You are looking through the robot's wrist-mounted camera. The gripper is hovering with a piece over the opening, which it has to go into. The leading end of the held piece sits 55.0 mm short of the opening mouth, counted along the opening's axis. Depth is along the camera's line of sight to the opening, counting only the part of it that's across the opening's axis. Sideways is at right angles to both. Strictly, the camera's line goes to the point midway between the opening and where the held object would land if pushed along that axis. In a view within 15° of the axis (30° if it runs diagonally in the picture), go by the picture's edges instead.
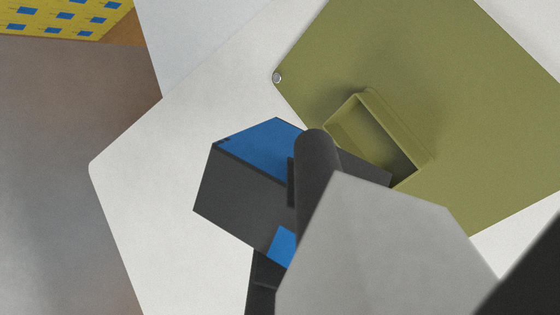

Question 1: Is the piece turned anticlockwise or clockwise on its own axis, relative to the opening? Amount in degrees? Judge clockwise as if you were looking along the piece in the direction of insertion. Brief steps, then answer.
Across its leading end, its midline runs from x=269, y=143 to x=375, y=198
Matched to the opening, that would run from x=280, y=125 to x=361, y=214
So it's rolled about 22° anticlockwise
Answer: anticlockwise, 22 deg

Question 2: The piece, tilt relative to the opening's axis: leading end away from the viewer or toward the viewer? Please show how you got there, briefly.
Leading end at x=320, y=169
30 mm back along its center line: x=289, y=202
If it were straight, that would be at x=269, y=192
The difference has a component of 12.6 px toward the viewer
At about 2.76 px/mm, that's 12.6 / 2.76 = 4.6 mm
Its tail end leans asin(4.6 / 30) = 9° that way, so its leading end points away from the viewer
Answer: away

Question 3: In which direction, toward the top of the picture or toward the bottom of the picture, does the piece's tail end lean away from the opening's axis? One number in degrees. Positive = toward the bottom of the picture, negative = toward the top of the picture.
9

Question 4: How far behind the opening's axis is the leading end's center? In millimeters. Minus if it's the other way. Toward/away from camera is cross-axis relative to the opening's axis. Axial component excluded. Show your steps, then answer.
Leading end at x=320, y=169, opening at x=367, y=146
Gap along the axis ≈ 55.0 mm
Pushed straight in, it lands at x=375, y=145
Its miss has a component of 7.2 px toward the viewer
Scale that way ≈ 1.97 px/mm
Offset = 7.2 / 1.97 = 3.7 mm
Answer: -3.7

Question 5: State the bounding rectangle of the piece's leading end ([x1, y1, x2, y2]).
[260, 119, 389, 221]

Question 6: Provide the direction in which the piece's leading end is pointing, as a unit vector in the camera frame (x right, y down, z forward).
[0.39, -0.27, 0.88]

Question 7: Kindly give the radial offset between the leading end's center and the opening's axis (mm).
3.8 mm
